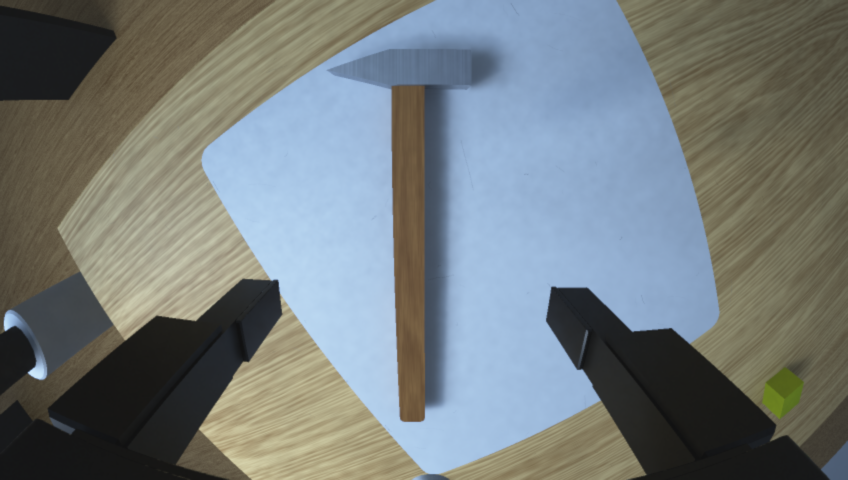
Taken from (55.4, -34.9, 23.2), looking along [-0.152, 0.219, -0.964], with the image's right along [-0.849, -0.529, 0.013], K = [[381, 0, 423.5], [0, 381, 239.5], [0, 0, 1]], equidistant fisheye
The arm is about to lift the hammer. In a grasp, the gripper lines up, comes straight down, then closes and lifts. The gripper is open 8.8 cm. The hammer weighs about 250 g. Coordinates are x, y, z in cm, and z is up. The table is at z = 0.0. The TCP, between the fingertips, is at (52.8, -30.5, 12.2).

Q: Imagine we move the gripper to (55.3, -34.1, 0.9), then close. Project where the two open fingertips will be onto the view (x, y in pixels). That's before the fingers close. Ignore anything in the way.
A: (338, 149) and (488, 152)

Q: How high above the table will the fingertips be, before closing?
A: 0.9 cm

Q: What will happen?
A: It's held firmly, and lifts cleanly.
